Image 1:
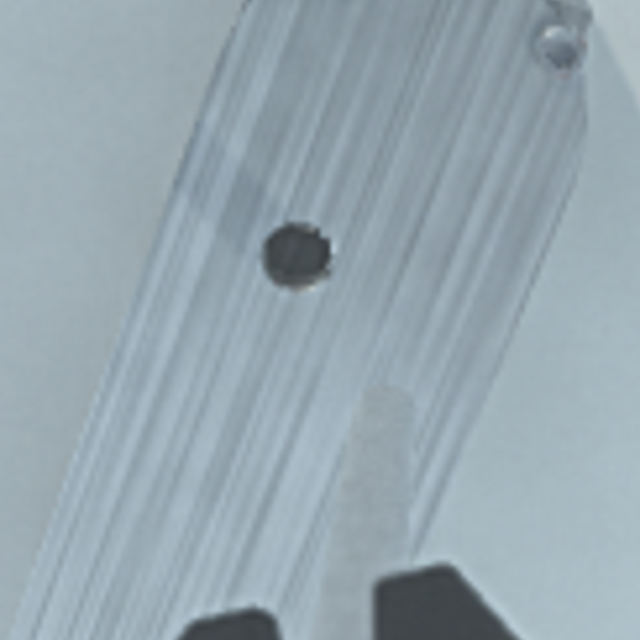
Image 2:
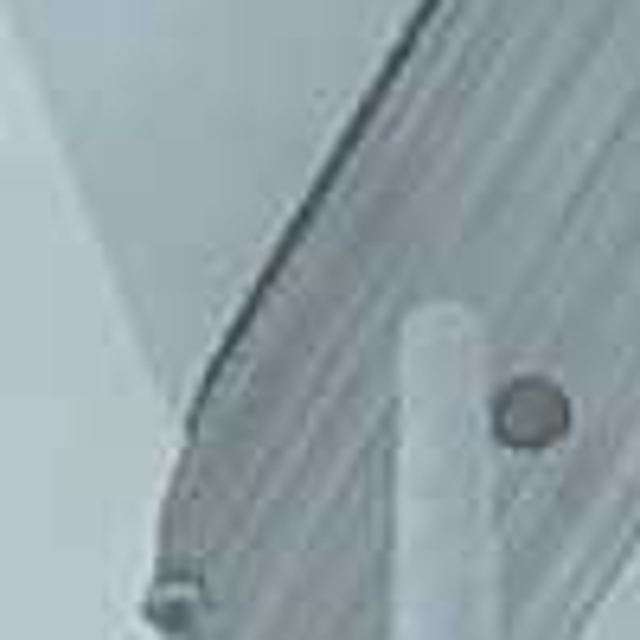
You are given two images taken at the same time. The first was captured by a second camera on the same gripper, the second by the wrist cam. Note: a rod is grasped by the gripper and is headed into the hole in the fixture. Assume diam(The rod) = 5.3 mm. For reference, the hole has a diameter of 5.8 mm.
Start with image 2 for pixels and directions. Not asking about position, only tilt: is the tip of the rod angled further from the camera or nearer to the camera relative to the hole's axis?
Nearer
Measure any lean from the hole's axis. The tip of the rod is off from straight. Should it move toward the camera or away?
away
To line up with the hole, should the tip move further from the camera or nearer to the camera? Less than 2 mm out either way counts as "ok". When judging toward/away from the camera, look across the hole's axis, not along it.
Further
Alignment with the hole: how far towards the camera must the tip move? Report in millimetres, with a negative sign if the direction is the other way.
-10.7
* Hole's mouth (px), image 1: (297, 257)
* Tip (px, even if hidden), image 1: (384, 414)
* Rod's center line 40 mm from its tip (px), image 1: (359, 617)
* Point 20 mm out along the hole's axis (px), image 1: (281, 337)
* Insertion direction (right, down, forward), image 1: [-0.09, -0.26, 0.96]
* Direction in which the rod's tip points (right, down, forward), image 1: [-0.07, -0.18, 0.98]
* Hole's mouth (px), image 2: (528, 416)
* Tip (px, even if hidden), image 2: (443, 334)
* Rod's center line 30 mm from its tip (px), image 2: (445, 558)
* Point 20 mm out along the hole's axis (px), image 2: (538, 528)
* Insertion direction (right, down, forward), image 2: [-0.13, -0.26, 0.96]
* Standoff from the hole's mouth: 12.4 mm
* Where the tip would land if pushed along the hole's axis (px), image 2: (444, 277)
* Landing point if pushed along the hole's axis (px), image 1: (386, 360)
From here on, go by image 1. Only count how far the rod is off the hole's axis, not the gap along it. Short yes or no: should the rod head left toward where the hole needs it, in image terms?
Yes
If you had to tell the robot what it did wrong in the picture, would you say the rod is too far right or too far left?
I'd say it's too far right.
